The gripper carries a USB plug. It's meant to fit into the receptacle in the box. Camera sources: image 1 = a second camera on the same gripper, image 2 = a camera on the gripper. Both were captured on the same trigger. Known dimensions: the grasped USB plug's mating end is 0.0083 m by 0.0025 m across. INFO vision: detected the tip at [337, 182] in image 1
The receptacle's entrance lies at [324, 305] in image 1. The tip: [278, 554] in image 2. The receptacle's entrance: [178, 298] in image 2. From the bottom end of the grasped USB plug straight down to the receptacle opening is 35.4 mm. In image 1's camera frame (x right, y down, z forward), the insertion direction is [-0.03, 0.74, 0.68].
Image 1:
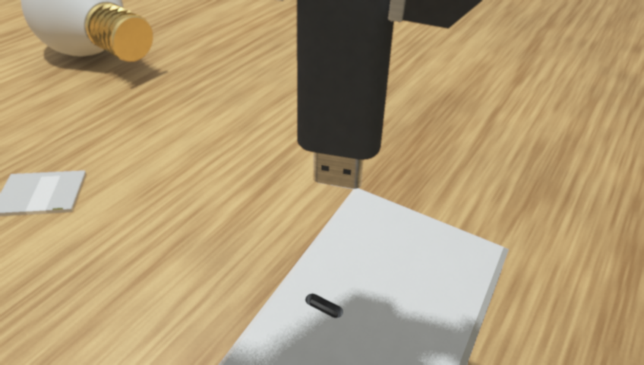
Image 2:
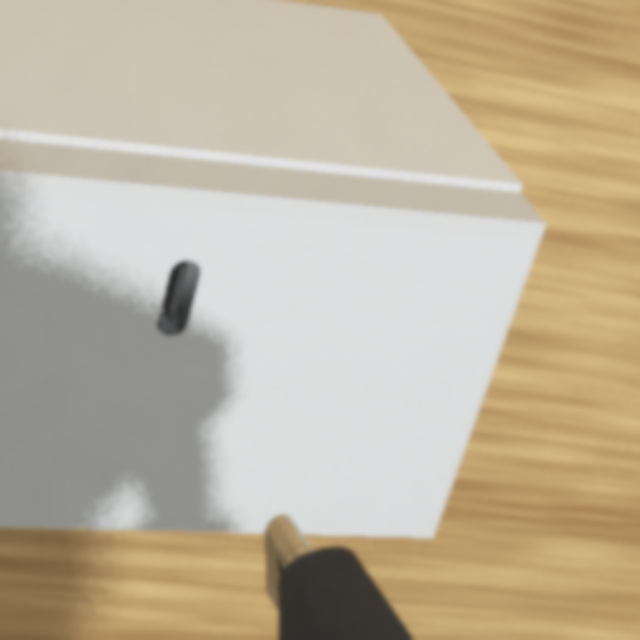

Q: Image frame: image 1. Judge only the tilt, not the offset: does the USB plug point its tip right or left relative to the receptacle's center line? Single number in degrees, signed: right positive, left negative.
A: 1
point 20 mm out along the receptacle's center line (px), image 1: [327, 245]
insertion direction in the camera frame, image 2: [-0.22, -0.43, 0.88]
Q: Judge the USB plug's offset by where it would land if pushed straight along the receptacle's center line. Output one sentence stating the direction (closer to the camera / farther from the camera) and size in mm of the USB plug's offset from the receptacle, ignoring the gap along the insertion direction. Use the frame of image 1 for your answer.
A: The USB plug is 0.8 mm farther from the camera.
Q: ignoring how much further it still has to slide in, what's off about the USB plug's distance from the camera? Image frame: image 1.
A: it's too far
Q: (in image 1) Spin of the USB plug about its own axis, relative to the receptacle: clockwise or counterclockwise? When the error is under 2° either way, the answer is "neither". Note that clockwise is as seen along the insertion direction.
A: counterclockwise
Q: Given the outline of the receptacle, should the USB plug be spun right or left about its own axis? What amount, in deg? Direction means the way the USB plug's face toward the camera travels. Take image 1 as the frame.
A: 14° left
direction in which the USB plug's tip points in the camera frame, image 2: [-0.36, -0.37, 0.86]
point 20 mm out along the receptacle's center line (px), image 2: [222, 424]
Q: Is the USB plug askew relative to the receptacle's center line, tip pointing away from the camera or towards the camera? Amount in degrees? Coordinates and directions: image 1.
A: 9° towards
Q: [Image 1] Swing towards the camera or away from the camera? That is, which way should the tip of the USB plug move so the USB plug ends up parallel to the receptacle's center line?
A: away
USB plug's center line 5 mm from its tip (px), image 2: [304, 596]
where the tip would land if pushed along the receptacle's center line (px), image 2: [189, 304]
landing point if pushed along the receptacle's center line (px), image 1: [328, 302]
